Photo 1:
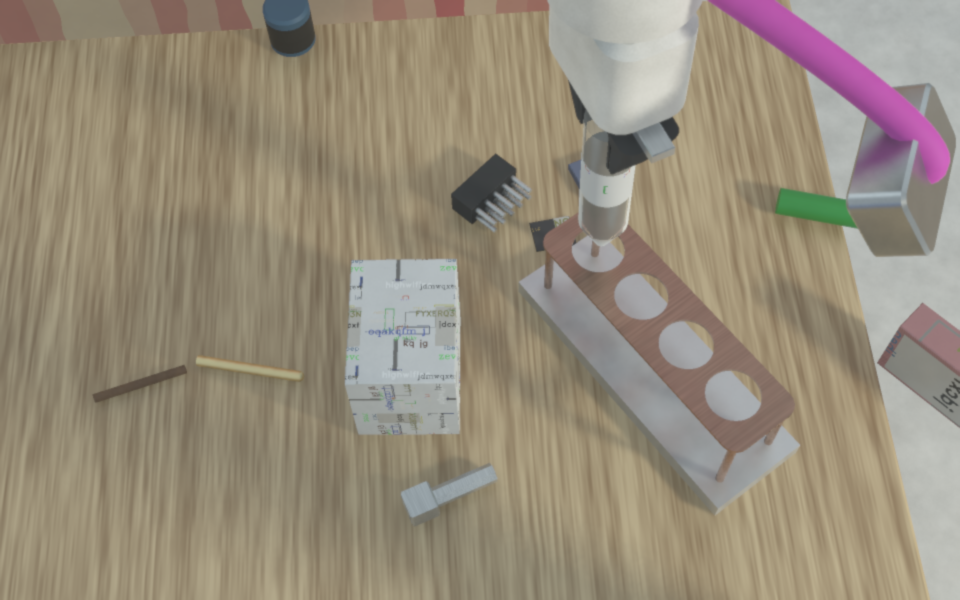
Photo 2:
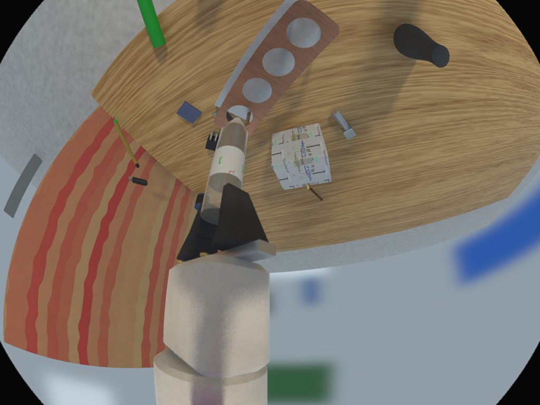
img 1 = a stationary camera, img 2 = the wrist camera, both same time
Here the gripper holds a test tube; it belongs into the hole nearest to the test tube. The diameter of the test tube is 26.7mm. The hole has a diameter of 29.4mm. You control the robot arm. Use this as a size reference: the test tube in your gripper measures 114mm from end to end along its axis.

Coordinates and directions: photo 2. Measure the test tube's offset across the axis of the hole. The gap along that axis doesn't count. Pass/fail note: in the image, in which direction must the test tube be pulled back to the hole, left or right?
Right
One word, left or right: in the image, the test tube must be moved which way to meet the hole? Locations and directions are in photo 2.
right
